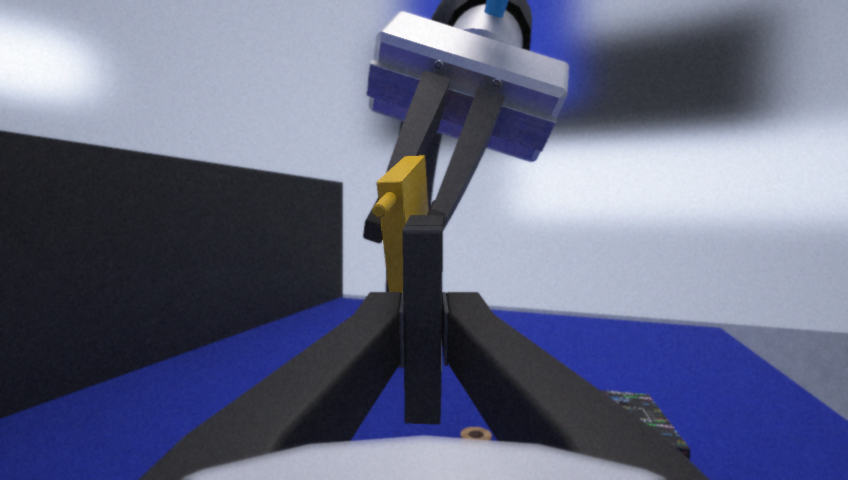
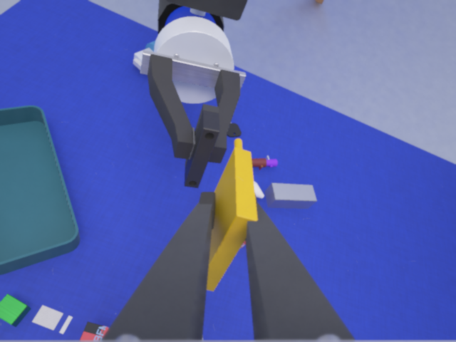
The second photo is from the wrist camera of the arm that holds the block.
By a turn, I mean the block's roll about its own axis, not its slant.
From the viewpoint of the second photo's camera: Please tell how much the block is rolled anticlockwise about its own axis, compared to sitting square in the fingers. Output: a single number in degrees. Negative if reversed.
-20
